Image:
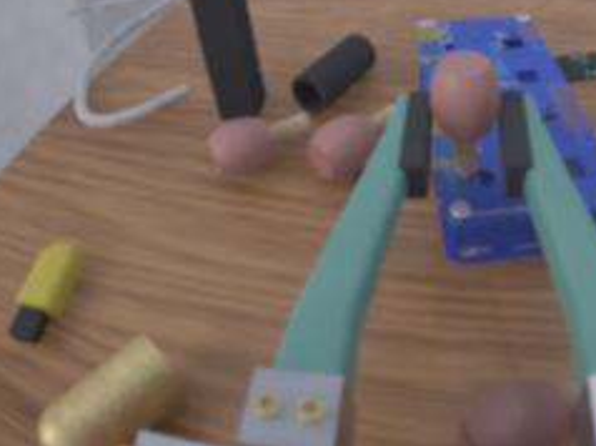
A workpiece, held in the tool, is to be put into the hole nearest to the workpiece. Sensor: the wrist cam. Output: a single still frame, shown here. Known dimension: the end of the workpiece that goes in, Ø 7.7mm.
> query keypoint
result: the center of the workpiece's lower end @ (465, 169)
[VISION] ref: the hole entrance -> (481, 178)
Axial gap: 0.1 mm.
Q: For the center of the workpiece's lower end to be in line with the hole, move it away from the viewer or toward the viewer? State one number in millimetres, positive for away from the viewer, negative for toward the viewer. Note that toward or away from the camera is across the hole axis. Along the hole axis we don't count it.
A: -4.3
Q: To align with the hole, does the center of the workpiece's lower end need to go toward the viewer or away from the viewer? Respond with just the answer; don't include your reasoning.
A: toward
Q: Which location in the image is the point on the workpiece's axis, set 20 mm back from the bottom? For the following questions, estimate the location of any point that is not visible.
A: (465, 121)
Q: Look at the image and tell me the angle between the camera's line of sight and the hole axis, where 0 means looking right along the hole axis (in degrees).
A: 48°
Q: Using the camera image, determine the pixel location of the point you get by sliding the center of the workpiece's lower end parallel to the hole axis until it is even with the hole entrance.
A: (465, 169)
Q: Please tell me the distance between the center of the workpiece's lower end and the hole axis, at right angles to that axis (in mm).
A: 6.7 mm
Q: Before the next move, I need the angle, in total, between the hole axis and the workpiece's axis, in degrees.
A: 0°
